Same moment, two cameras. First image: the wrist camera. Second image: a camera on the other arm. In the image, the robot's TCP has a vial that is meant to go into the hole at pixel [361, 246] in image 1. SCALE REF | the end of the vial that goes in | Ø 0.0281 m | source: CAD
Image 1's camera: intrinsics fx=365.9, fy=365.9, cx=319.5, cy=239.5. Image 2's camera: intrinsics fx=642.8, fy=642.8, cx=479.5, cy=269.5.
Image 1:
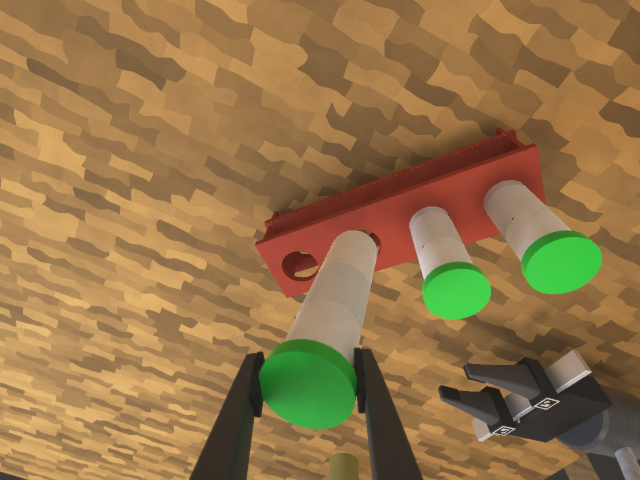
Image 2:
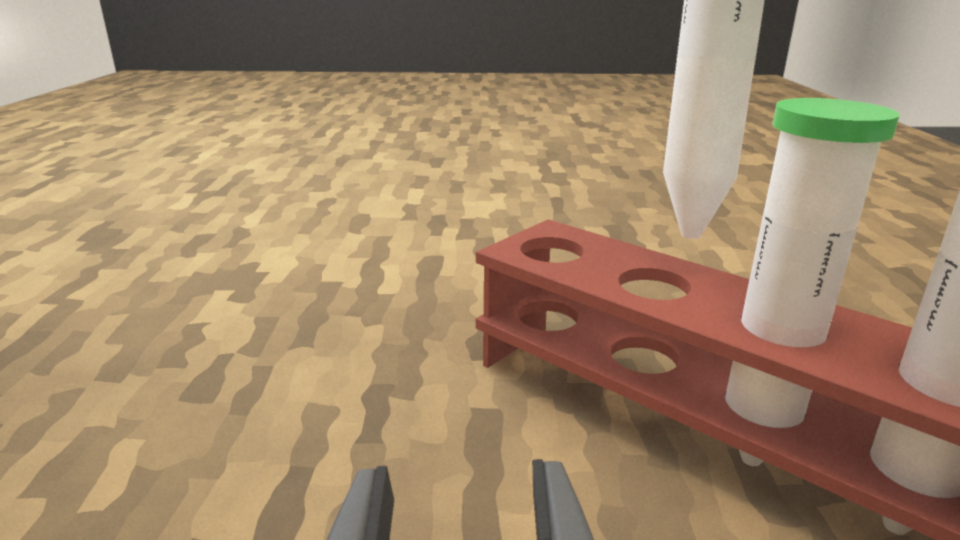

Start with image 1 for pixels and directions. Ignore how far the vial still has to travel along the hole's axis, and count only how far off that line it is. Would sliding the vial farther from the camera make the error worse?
No

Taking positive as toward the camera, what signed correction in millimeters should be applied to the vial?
-18.6 mm

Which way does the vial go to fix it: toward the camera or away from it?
Away from the camera, 18.6 mm.

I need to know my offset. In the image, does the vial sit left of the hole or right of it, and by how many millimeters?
Left of it, 1.1 mm

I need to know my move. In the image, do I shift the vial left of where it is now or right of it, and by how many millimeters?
Right of it, 1.1 mm

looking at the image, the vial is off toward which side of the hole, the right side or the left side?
the left side

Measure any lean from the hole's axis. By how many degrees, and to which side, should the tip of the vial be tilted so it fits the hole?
8° to the left

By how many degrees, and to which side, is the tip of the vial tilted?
8° to the right

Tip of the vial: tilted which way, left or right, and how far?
8° to the right

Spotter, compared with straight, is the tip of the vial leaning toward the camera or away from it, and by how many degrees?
Away from the camera, 8°

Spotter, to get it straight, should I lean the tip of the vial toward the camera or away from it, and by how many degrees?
Toward the camera, 8°
